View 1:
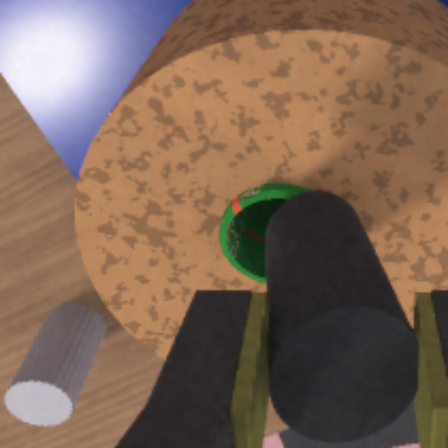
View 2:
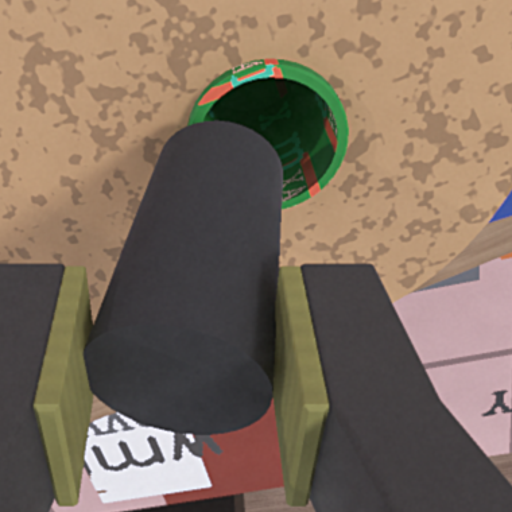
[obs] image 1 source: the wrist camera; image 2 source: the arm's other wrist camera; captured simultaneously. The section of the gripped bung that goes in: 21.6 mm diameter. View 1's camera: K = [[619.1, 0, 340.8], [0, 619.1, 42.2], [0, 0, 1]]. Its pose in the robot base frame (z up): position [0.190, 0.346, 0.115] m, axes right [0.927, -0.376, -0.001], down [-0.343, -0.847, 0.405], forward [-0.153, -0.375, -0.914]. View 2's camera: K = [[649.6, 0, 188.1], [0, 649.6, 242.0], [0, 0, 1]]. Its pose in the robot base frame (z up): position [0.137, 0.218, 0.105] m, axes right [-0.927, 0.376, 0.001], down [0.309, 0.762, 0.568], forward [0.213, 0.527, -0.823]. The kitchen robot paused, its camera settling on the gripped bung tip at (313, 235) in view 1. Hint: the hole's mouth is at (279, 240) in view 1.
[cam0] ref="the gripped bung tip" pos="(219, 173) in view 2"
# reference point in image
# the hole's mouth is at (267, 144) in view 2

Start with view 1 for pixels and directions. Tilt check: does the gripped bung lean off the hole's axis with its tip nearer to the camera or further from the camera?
Further
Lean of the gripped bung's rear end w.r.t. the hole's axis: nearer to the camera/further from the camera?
Nearer
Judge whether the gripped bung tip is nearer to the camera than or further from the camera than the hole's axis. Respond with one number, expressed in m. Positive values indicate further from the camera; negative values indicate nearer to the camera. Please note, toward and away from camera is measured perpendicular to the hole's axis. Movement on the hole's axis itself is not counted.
-0.0045
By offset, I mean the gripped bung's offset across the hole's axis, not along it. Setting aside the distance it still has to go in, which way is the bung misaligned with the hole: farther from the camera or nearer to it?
Nearer
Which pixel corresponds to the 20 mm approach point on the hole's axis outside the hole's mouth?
(269, 317)
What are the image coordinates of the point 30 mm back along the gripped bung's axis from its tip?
(337, 333)
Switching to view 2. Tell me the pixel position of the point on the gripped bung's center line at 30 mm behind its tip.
(188, 322)
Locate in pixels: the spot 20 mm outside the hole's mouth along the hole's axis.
(282, 211)
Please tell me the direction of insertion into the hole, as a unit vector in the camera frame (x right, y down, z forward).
[0.00, -0.57, 0.82]
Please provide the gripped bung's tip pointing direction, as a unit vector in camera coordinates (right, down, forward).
[0.17, -0.70, 0.69]
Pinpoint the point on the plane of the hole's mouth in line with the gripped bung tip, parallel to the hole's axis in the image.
(219, 165)
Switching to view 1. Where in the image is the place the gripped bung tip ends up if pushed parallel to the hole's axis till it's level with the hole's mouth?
(314, 226)
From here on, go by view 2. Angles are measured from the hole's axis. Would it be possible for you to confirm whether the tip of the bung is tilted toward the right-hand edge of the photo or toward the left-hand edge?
It is tilted toward the right-hand edge.
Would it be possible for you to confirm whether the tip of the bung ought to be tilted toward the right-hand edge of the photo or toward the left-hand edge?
It ought to be tilted toward the left-hand edge.
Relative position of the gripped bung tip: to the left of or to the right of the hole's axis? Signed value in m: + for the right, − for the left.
-0.0081
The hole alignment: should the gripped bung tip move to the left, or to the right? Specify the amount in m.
Right, 0.0081 m
